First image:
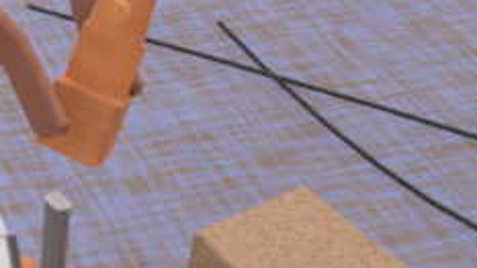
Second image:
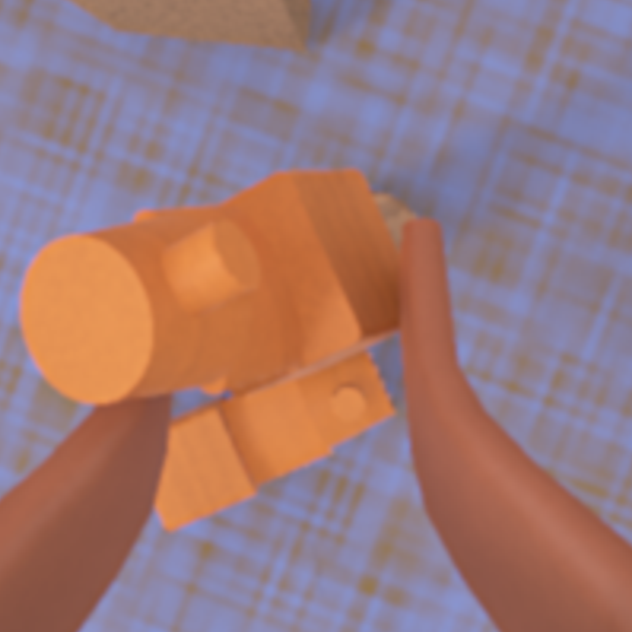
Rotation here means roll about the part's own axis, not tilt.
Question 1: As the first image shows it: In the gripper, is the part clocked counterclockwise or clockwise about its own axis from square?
counterclockwise
